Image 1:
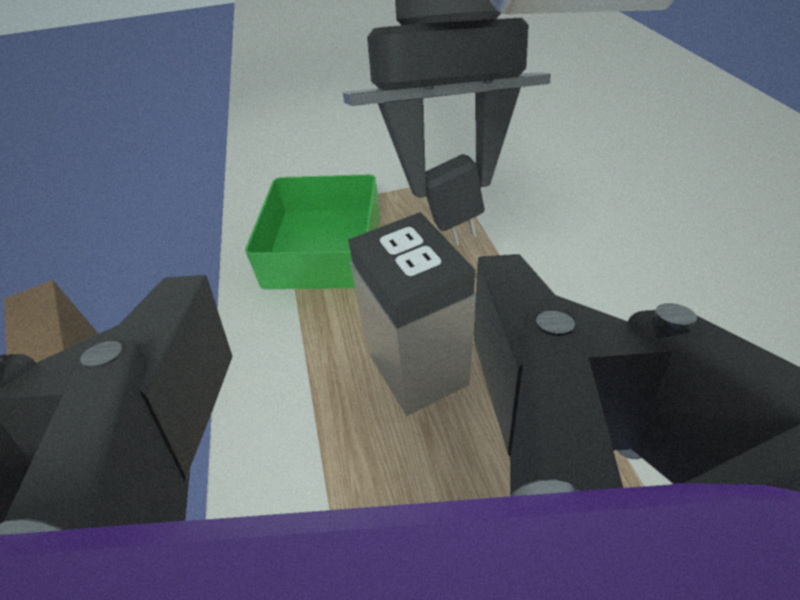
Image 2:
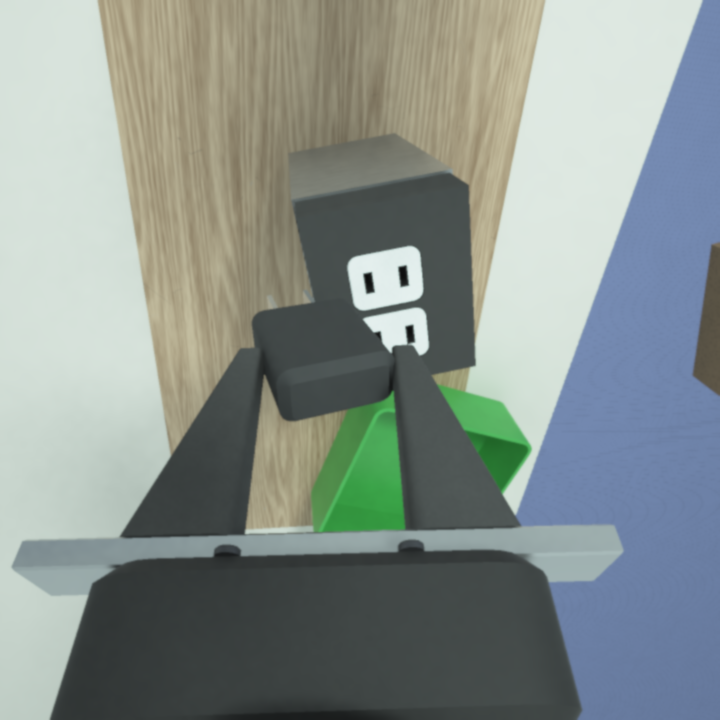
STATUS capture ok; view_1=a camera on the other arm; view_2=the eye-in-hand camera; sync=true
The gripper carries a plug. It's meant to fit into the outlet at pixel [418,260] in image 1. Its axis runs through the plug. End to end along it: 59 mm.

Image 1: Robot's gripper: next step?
Swing the plug's tail end 12 degrees to the right and 4 degrees further from the camera, pivoting on its tip. Turn it 8 degrees anticlockwise, as seen from its tail end. Move the plug 31 mm to the left and 18 mm nearer to the camera. Then slide it straight in.
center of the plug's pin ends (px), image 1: (465, 238)
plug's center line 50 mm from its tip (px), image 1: (450, 179)
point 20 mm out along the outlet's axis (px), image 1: (417, 236)
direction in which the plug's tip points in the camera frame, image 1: [0.28, 0.61, 0.74]
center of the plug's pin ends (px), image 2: (287, 300)
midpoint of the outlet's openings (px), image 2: (386, 279)
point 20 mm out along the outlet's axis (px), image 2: (397, 302)
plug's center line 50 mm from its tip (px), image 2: (330, 373)
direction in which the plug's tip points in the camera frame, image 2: [-0.35, -0.49, 0.80]
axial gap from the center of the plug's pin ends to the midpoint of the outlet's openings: 3 mm
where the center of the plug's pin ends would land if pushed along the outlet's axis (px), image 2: (287, 297)
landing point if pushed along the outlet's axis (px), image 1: (464, 241)
